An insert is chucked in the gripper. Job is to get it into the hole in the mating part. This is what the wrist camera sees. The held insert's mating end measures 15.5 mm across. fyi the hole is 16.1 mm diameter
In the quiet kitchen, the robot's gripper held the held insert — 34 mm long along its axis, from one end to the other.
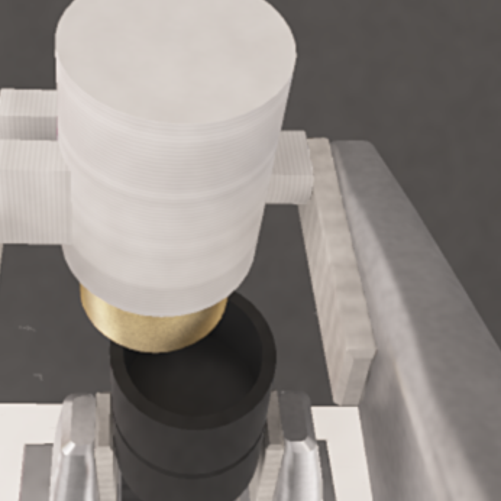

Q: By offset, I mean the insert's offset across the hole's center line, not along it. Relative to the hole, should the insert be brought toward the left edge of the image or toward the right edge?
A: It should be brought toward the right edge.

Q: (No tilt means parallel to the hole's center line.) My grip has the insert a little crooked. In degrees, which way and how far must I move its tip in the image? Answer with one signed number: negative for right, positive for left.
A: -3°

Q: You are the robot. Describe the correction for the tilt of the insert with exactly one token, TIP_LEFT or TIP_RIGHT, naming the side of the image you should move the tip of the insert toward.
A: TIP_RIGHT

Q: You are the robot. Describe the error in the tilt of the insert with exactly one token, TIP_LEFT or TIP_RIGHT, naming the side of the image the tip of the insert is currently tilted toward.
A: TIP_LEFT
